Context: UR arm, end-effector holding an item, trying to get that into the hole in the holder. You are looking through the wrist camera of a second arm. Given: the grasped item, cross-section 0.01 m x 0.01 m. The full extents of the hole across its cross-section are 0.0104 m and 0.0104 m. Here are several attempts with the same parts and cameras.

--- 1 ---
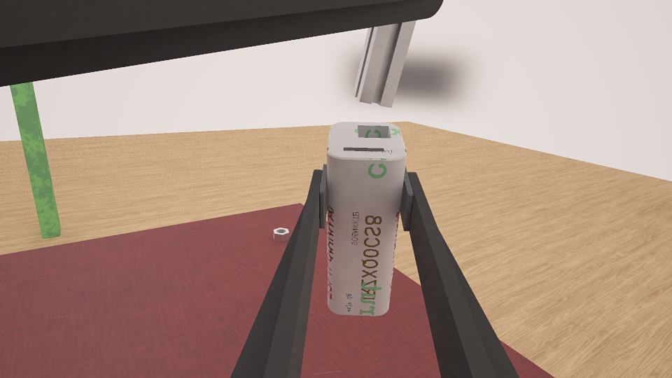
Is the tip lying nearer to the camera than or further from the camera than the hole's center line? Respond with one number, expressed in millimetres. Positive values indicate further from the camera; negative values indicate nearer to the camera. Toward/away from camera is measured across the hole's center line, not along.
-3.1

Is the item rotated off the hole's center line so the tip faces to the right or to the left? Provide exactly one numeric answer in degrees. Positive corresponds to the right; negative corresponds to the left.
-11

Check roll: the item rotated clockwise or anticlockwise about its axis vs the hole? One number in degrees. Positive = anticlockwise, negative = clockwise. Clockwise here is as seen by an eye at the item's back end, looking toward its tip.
11

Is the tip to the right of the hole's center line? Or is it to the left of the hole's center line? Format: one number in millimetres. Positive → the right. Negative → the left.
-1.3

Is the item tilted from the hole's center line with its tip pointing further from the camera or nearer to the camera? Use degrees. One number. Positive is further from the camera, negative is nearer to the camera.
-8

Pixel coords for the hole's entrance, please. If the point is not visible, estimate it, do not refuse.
(373, 131)

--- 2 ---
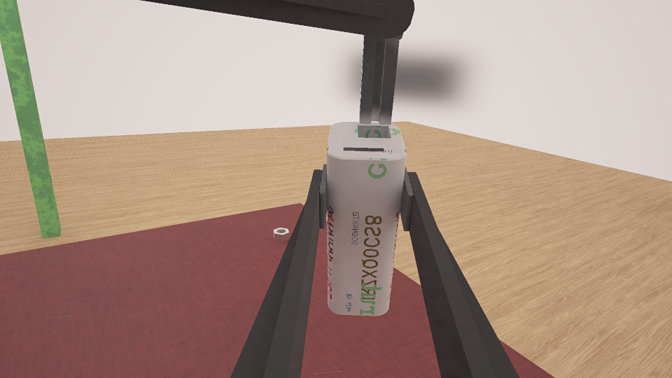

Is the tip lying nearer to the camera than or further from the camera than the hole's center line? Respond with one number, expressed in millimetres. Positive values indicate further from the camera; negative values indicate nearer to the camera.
2.7

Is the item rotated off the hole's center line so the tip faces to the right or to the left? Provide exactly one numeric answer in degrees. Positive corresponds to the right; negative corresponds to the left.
-1

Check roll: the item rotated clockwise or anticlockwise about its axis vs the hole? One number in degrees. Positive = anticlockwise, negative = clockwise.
-1

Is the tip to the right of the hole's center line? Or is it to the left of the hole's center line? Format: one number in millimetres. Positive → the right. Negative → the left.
-0.1

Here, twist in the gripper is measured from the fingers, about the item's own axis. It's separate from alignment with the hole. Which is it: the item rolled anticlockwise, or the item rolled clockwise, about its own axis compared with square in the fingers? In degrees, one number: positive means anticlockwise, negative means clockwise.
-14

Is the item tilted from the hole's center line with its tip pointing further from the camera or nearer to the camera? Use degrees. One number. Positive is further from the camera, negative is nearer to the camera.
-1

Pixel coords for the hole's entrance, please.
(373, 131)

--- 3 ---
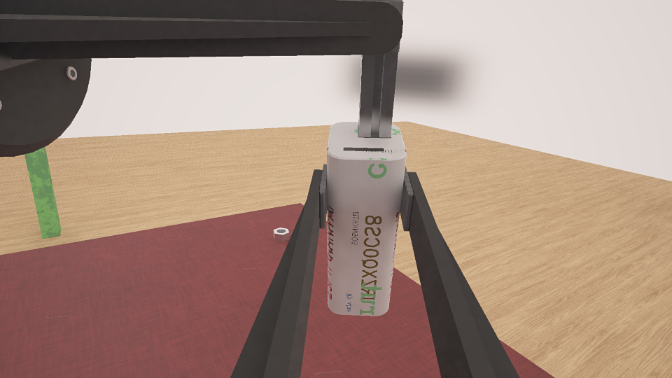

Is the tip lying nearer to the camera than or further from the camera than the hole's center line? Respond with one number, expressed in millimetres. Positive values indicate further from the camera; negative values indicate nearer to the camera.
0.0

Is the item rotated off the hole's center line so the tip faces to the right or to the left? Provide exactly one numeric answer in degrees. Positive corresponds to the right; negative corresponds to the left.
0

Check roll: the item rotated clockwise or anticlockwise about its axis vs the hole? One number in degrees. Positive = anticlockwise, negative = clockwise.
0

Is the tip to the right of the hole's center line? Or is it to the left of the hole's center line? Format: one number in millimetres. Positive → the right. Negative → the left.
0.0

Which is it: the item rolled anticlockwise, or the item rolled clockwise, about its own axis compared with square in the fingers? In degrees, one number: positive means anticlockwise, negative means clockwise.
0

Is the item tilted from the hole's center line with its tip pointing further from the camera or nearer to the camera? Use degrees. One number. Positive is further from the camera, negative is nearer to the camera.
0

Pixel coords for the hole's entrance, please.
(373, 131)

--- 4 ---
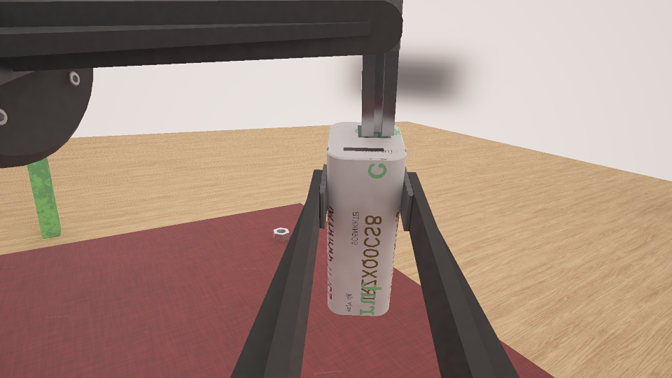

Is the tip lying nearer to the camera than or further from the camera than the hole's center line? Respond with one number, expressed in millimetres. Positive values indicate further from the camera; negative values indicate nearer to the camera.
-1.2

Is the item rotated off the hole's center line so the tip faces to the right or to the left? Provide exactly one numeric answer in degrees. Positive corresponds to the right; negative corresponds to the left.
2

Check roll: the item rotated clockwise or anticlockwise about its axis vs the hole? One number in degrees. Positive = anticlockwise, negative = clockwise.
-1

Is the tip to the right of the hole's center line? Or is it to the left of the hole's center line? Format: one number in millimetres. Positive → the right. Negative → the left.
1.0

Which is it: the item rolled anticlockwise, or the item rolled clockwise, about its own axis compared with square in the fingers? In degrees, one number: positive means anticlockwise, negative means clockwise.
0

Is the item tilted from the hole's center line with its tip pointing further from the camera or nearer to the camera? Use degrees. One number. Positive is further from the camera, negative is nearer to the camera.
3

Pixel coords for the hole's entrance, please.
(373, 131)

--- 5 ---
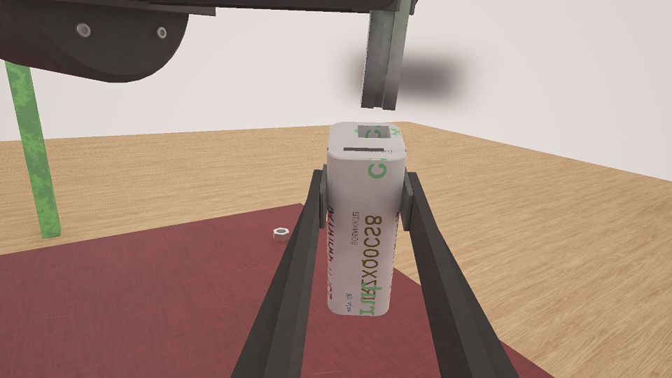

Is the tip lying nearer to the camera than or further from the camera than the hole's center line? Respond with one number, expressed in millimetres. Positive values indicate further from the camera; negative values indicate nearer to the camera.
-4.0

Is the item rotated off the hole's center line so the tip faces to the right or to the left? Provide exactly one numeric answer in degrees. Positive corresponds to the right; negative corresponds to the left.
-3

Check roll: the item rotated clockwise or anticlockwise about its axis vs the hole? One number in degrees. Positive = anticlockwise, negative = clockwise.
-1

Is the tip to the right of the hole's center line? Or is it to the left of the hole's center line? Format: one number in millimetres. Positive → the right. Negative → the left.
0.4

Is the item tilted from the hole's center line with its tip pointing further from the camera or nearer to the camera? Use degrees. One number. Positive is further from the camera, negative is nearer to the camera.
-8

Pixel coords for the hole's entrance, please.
(373, 131)

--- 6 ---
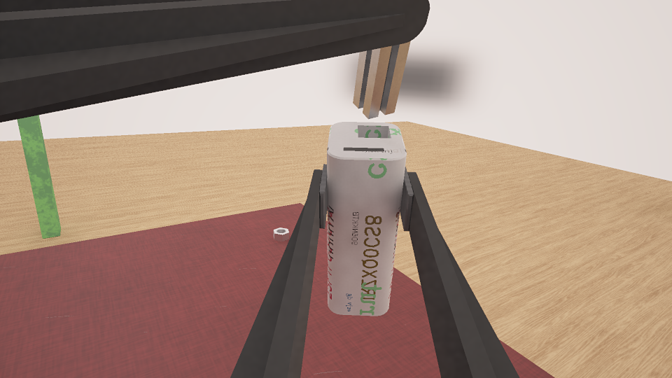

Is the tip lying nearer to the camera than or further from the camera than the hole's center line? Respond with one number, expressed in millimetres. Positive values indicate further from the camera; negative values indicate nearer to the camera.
4.9

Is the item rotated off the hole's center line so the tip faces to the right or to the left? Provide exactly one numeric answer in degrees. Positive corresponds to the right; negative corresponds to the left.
-6

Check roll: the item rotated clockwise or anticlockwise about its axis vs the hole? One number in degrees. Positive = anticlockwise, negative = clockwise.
31

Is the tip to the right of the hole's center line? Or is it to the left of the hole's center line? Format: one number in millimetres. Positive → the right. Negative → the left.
-0.6

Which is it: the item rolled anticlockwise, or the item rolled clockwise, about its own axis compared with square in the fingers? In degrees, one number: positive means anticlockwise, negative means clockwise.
0

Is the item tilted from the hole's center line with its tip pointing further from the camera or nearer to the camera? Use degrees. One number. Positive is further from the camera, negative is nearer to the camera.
13

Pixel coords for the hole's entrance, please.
(373, 131)

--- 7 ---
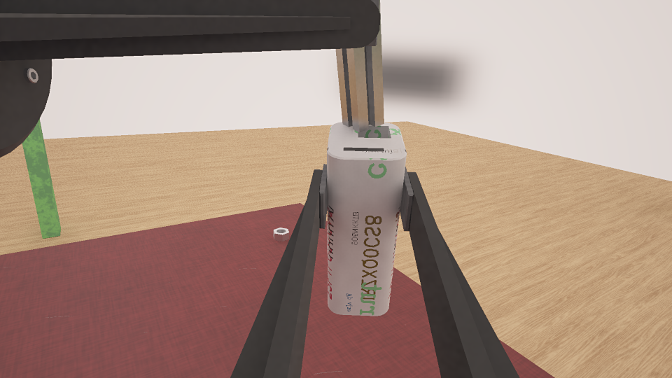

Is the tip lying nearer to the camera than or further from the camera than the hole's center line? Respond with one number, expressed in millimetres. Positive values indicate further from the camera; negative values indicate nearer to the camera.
4.1

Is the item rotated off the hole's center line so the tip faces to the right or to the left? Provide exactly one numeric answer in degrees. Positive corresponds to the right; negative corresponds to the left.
6

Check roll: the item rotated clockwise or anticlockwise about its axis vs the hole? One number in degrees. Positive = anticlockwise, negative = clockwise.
34

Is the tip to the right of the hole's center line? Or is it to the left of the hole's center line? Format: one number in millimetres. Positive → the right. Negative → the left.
-3.7

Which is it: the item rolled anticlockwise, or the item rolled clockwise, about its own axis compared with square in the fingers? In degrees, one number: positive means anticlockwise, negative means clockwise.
28

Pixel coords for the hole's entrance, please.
(373, 131)

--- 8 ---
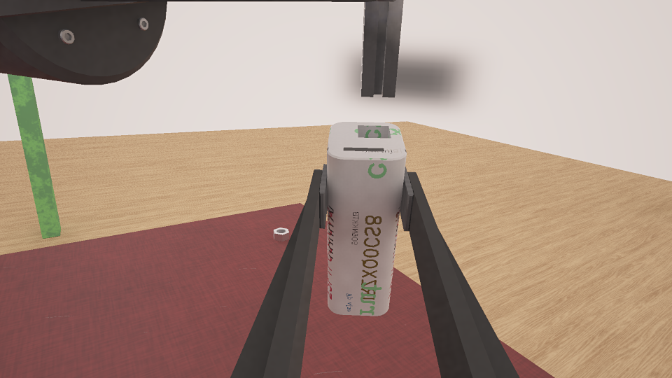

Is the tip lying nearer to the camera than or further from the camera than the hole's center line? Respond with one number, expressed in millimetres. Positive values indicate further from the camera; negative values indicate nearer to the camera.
0.0

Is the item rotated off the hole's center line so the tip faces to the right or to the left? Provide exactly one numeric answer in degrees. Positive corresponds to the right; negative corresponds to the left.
0

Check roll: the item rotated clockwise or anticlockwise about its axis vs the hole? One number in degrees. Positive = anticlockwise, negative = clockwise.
0

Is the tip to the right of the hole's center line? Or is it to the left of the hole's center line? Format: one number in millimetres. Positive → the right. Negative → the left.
0.2

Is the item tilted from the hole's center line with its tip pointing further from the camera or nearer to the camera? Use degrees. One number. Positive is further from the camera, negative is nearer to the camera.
0

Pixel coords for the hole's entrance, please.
(373, 131)
